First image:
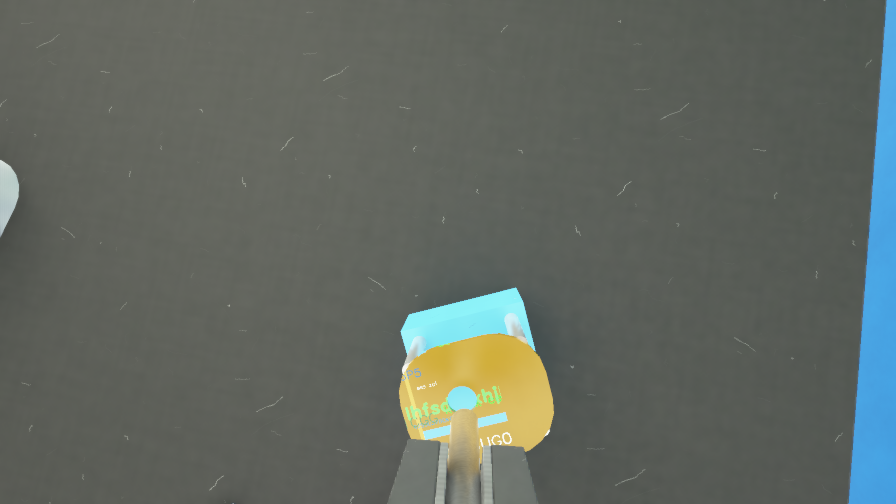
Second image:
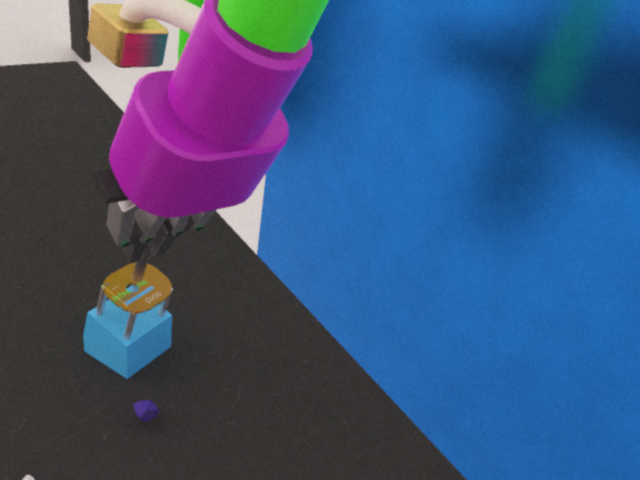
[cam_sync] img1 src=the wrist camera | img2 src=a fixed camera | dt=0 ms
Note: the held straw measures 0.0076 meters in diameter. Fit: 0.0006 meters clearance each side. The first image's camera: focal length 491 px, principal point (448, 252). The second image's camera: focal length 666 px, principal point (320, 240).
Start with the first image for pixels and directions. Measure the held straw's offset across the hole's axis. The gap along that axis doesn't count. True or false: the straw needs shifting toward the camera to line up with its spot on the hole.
True
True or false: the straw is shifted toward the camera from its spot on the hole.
False
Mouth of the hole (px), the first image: (462, 400)
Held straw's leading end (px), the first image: (464, 421)
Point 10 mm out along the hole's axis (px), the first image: (461, 415)
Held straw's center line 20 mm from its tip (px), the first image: (463, 459)
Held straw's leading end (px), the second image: (137, 278)
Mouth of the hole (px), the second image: (132, 287)
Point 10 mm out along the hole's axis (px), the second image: (135, 277)
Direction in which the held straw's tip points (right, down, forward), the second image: [-0.35, 0.70, 0.62]
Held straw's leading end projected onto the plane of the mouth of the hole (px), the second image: (134, 288)
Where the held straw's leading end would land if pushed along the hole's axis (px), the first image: (464, 405)
